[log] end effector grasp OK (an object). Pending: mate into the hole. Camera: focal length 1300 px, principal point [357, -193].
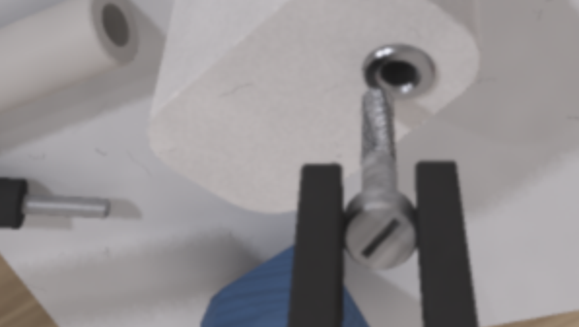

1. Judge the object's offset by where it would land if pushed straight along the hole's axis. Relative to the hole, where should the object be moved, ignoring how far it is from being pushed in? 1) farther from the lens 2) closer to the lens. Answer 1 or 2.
2

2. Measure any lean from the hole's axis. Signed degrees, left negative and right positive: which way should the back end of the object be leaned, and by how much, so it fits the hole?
-1.6°

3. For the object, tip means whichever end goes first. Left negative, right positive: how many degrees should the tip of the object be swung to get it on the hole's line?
1.6°

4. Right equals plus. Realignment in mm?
3.1 mm

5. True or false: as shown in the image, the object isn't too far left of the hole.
False

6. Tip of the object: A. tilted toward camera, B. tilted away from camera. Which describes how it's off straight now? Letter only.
B

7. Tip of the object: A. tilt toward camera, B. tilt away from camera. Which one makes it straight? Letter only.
A

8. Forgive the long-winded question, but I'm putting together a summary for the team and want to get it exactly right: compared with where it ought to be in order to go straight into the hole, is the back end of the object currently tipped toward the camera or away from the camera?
Toward
